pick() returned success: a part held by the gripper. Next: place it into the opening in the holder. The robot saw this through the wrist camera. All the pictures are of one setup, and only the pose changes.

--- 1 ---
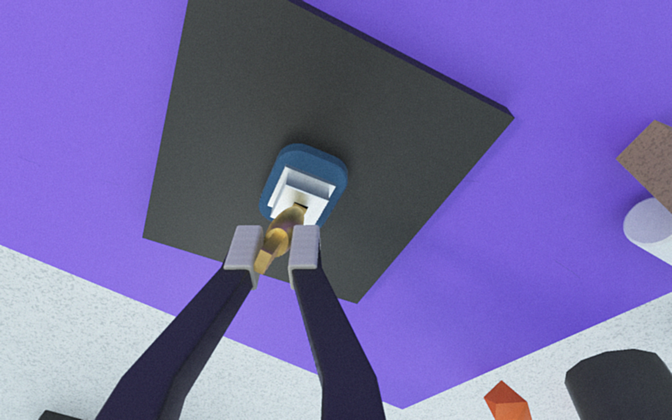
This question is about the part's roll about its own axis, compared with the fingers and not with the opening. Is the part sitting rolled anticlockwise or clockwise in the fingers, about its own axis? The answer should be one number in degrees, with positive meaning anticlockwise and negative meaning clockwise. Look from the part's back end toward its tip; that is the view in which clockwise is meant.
-27

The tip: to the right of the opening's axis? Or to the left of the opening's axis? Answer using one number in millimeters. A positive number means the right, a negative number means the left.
0

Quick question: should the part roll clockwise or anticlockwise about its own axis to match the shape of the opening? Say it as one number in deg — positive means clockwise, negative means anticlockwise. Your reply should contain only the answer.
+1

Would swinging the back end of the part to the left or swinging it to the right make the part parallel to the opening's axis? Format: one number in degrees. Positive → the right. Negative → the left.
+11

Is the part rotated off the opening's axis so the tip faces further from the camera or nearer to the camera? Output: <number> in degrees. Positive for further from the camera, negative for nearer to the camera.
+18
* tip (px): [298, 212]

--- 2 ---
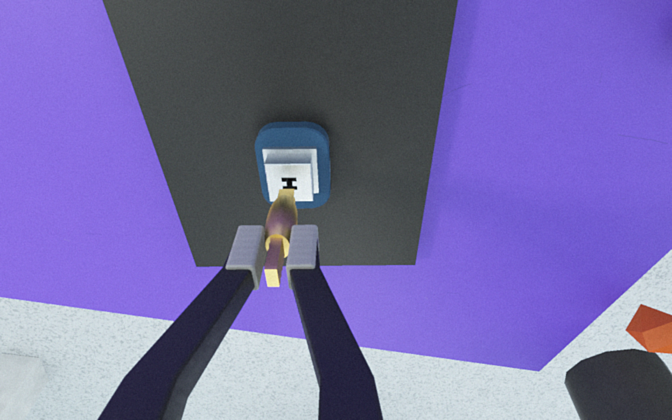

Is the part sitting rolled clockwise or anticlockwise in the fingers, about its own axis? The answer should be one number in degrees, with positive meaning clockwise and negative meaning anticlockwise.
0

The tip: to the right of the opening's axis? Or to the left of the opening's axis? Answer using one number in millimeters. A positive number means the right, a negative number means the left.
0

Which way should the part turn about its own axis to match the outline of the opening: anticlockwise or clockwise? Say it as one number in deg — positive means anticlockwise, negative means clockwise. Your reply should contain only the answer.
0

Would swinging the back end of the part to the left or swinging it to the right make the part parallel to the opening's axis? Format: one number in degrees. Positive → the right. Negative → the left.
0

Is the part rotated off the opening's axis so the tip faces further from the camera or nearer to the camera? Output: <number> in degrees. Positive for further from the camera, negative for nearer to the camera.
0
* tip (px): [287, 194]

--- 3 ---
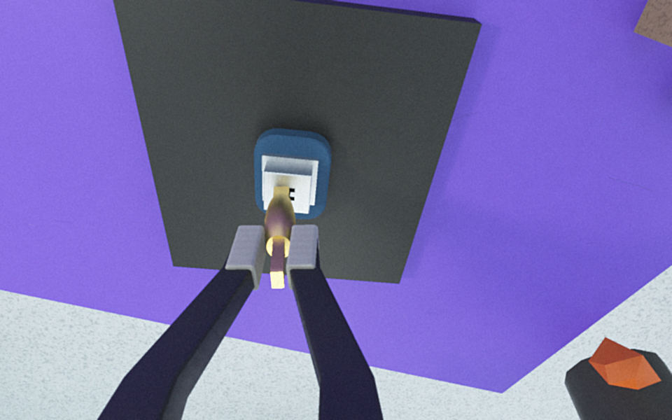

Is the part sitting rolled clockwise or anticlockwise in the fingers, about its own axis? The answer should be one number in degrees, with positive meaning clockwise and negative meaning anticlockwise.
+4

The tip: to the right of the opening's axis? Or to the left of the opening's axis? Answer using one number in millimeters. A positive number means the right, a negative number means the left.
-2

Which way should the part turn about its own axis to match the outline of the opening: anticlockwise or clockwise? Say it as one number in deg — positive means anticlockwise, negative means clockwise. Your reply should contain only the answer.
-4

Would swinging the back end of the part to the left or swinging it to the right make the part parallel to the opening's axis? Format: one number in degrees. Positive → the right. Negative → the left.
-5

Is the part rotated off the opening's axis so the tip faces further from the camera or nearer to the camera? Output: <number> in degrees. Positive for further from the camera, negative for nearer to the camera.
-2
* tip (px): [281, 192]

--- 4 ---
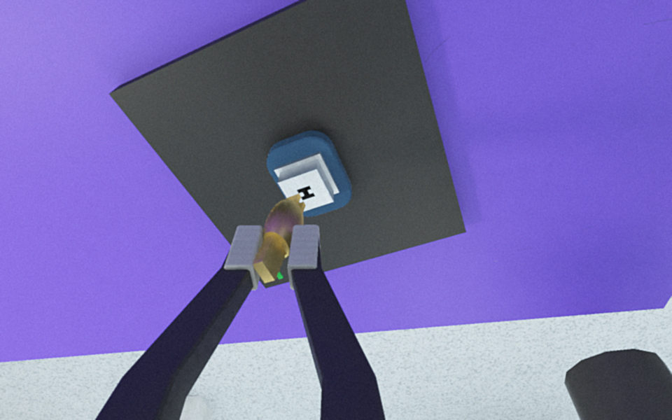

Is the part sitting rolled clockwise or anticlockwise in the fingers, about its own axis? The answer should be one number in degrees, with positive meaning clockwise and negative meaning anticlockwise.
-24

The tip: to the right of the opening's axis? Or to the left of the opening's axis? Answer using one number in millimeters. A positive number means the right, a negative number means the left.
-4

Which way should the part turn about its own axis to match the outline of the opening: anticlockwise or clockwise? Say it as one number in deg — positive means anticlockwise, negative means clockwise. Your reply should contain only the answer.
-3

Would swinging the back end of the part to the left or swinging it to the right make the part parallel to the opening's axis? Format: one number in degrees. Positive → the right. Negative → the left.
+9

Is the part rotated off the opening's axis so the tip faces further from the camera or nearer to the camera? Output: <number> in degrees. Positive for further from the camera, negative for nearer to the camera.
+6
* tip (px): [296, 201]

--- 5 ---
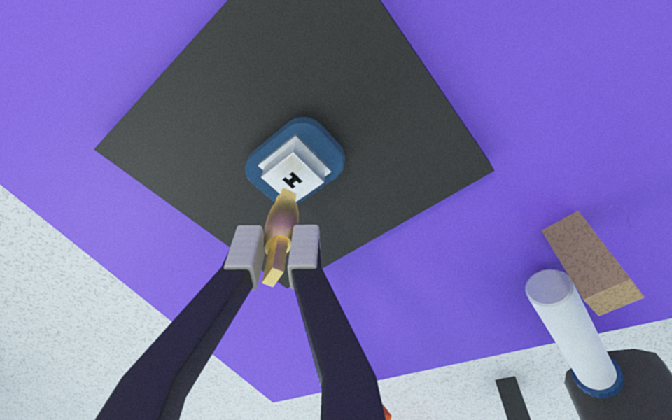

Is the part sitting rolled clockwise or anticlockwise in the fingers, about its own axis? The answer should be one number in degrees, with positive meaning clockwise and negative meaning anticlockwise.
+31

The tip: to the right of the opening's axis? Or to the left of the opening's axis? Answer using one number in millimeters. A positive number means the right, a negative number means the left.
-1

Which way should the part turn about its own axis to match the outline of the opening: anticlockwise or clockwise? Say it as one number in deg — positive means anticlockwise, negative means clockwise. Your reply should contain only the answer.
-20

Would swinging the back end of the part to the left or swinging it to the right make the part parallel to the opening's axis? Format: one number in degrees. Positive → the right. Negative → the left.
-1

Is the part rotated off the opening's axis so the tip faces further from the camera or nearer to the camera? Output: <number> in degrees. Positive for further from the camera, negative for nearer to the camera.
+2
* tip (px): [286, 195]

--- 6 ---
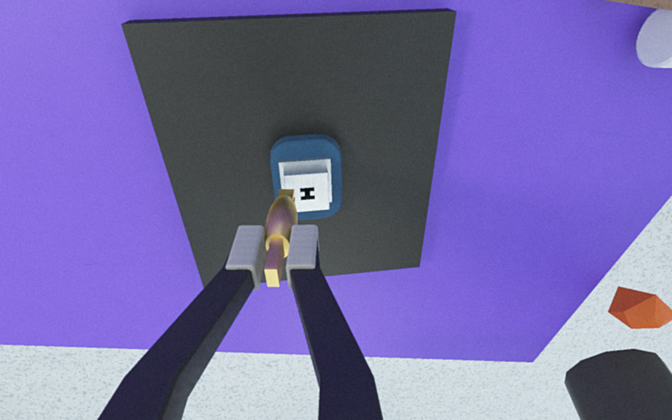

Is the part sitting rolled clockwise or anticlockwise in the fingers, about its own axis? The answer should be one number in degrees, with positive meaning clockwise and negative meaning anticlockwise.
0

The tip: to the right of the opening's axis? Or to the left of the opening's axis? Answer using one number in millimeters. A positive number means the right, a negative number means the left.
-9

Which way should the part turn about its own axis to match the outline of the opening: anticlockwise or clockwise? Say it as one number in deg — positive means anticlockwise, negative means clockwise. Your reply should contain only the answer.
0

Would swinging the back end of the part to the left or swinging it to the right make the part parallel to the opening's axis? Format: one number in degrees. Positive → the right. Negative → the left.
+7

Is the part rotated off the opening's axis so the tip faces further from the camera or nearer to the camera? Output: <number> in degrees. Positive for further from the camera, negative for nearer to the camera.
-3
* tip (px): [287, 194]

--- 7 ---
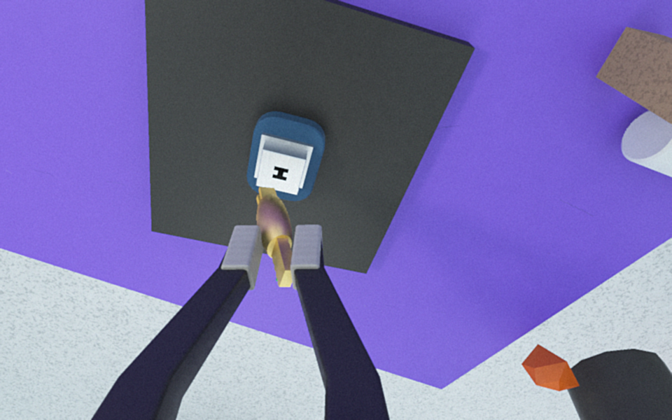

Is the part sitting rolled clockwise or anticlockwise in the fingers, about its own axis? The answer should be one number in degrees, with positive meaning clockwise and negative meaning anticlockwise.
+21

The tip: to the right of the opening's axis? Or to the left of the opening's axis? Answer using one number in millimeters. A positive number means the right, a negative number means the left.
-4

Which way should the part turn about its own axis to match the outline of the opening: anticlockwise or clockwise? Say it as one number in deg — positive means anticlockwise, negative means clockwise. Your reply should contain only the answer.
+3

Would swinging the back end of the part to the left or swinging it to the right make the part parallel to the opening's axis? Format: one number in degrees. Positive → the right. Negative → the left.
-18
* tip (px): [265, 192]

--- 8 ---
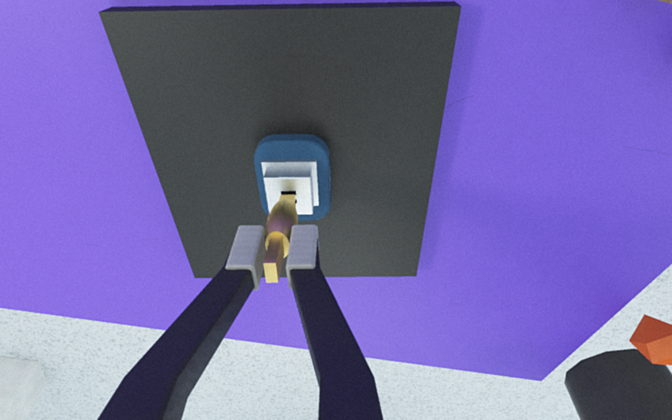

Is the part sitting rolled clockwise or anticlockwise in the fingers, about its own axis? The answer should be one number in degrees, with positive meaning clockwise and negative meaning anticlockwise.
0

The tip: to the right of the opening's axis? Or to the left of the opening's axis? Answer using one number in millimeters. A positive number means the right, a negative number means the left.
0

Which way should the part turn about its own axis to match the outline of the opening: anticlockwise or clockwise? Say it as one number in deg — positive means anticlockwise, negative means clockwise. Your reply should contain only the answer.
0

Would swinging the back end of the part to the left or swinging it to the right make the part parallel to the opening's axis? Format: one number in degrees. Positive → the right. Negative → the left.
+2

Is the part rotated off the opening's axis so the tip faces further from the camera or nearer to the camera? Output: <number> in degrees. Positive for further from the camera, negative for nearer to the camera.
+6
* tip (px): [288, 200]
